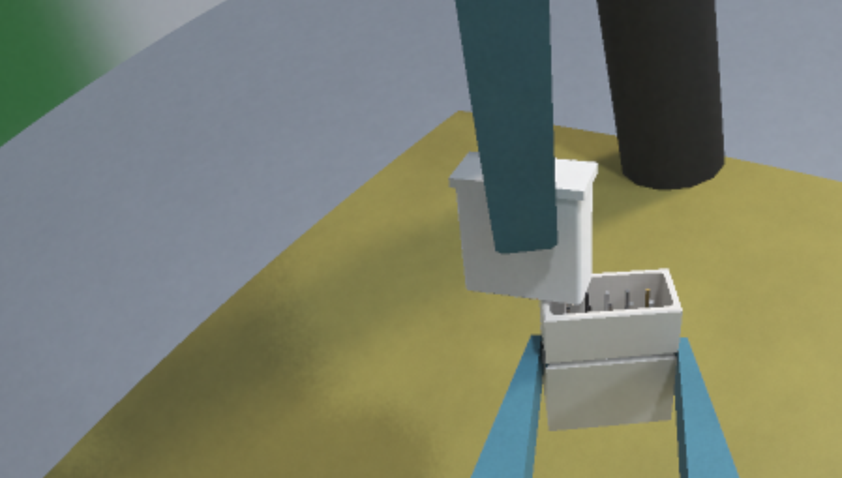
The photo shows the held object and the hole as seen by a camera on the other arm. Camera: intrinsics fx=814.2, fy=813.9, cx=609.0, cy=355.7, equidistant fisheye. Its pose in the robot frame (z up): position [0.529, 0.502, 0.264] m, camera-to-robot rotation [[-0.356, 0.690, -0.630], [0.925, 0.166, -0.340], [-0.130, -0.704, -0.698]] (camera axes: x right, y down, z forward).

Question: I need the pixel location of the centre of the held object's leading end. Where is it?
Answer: [529, 282]
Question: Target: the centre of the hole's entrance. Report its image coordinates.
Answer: [608, 292]
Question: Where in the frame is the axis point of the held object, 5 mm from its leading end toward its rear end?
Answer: [528, 262]
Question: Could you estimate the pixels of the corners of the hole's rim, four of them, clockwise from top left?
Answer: [545, 280], [663, 271], [674, 306], [550, 315]
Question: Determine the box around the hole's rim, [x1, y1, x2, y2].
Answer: [545, 271, 674, 315]
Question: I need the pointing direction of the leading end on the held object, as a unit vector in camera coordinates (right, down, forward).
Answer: [-0.02, 0.76, 0.65]
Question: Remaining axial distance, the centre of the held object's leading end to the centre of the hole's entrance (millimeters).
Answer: 0.5 mm
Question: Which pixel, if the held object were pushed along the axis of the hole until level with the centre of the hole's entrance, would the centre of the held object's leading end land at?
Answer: [529, 284]
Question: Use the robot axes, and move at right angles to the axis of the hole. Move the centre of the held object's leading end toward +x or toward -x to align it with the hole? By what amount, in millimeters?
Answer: -x, 3.6 mm
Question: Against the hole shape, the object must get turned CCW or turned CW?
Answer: CCW
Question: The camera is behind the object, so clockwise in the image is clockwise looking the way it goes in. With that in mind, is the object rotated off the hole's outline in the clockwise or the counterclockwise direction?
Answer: It's rotated off in the clockwise direction.
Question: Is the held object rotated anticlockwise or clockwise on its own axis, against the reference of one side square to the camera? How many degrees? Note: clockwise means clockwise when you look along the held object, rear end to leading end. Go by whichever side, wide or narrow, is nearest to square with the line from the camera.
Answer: Clockwise, 17.7°
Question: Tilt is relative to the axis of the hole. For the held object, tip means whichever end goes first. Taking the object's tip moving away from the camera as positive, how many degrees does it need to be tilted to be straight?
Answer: 2.0°
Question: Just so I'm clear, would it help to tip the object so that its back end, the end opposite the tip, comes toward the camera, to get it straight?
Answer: Yes
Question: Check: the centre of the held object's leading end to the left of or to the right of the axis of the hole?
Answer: Left
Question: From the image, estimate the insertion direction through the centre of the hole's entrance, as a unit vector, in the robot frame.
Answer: [0.09, -0.13, -0.99]
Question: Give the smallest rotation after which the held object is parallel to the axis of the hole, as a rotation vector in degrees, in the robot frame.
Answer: [-1, 2, 0]
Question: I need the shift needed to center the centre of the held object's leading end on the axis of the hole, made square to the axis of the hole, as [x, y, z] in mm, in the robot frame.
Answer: [-3.6, 15.7, -2.4]
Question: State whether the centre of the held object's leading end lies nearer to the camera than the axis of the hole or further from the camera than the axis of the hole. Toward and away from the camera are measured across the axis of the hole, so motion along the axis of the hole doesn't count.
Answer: Further
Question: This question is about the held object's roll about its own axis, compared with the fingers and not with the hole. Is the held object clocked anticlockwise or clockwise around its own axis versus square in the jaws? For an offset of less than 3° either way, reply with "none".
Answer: Clockwise
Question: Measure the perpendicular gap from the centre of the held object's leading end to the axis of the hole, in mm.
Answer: 16.3 mm
